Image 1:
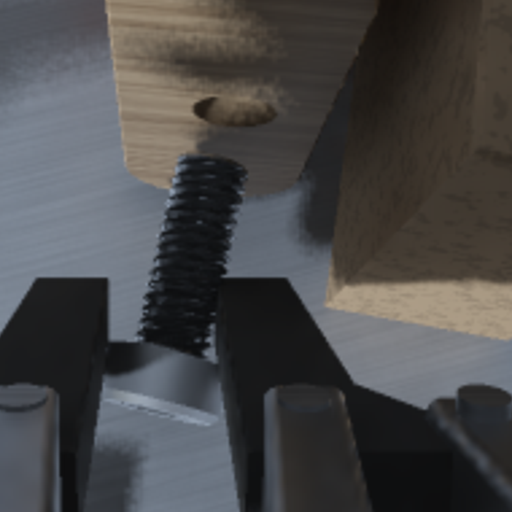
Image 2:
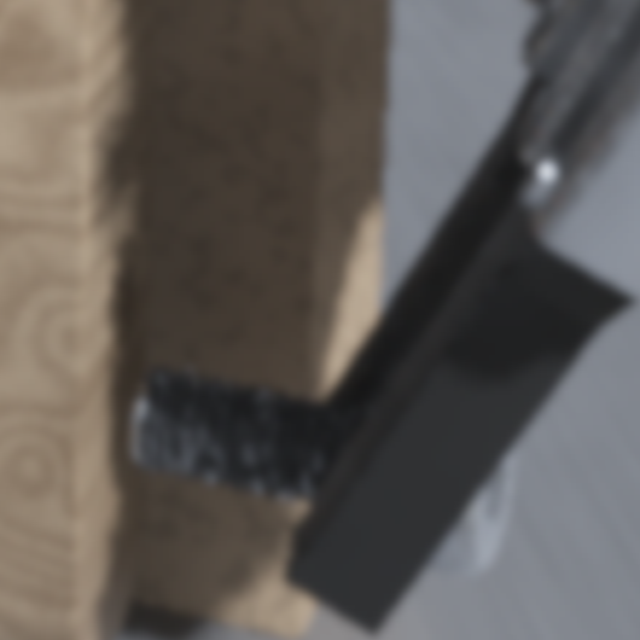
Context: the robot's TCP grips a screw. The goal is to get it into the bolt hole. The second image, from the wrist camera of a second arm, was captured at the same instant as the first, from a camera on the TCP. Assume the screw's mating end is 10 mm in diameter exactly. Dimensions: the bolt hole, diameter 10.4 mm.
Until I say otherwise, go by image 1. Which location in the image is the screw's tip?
(213, 165)

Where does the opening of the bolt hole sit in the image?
(234, 112)

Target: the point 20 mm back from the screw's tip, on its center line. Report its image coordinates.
(179, 312)

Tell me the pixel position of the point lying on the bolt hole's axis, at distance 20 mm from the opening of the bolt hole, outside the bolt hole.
(223, 273)

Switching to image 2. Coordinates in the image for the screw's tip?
(149, 415)

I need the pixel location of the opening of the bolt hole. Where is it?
(121, 288)

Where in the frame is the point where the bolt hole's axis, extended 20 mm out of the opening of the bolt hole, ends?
(336, 317)

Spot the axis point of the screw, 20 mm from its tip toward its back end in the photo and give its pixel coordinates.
(357, 461)

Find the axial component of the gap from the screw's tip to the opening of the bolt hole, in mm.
3.3

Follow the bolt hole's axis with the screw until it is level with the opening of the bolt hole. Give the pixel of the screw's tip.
(114, 410)

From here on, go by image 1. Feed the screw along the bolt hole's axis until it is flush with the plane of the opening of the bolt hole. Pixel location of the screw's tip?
(214, 141)

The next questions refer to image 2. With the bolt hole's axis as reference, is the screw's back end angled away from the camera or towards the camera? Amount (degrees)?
7° towards

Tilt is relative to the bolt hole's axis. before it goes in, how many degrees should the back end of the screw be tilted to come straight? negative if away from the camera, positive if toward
-7°

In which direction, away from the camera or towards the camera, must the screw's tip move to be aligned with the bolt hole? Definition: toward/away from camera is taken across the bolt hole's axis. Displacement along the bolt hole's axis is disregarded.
Towards

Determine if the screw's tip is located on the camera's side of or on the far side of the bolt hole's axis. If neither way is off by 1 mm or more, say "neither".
Far side

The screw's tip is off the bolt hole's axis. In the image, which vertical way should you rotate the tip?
Down

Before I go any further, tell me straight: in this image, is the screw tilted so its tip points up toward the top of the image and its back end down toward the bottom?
Yes

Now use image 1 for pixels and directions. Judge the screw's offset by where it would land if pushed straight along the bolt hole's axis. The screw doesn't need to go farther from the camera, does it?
No, it doesn't.

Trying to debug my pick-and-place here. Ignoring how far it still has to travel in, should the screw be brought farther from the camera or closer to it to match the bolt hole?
Closer
